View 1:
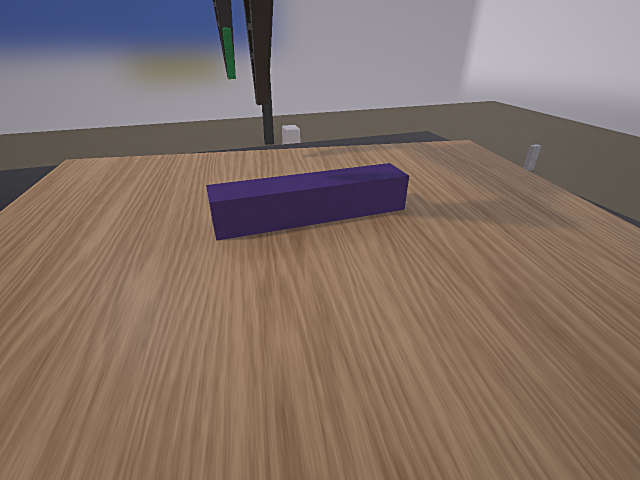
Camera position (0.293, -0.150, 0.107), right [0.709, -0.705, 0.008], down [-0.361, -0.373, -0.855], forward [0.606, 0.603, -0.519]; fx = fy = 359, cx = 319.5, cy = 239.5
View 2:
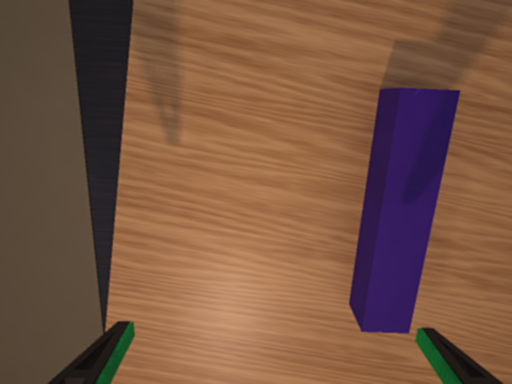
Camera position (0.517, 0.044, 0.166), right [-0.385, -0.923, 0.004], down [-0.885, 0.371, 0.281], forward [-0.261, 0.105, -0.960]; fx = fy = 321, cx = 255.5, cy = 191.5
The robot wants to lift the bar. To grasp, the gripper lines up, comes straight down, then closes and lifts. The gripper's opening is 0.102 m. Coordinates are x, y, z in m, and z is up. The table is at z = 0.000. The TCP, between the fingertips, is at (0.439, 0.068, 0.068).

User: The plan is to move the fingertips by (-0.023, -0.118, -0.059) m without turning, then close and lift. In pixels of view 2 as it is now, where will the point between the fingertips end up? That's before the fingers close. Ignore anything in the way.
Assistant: (496, 211)

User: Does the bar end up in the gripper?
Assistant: No.
